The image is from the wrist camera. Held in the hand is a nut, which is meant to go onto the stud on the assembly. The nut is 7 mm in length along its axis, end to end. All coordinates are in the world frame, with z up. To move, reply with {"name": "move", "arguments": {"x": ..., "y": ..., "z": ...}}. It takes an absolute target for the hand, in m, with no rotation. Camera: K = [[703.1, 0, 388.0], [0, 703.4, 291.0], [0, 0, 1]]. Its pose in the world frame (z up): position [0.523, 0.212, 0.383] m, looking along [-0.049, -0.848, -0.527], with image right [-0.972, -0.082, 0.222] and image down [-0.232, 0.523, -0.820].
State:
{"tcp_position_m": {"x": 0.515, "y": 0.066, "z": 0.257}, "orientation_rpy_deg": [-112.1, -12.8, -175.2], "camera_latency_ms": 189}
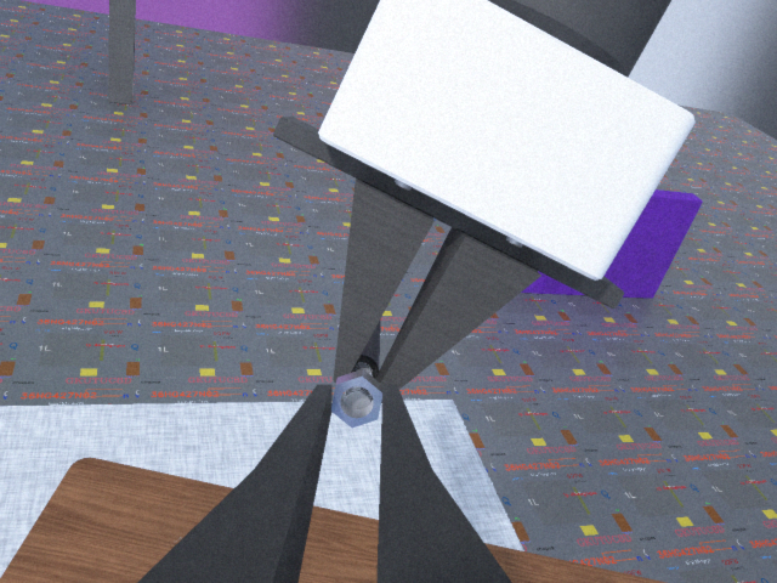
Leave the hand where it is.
{"name": "move", "arguments": {"x": 0.515, "y": 0.066, "z": 0.257}}
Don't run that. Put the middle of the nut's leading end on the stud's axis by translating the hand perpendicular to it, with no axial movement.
{"name": "move", "arguments": {"x": 0.514, "y": 0.067, "z": 0.253}}
